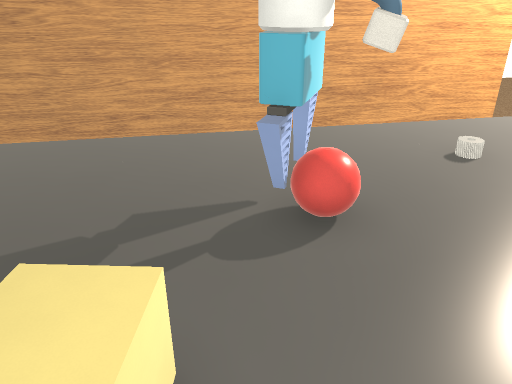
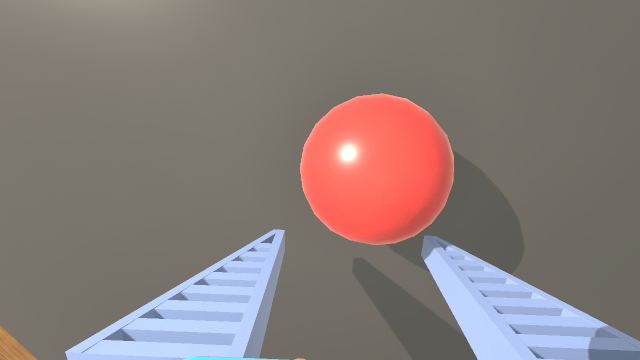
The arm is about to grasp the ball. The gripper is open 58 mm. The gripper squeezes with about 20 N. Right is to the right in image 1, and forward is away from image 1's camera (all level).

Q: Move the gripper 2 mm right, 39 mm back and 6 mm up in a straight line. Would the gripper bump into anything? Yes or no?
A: Yes
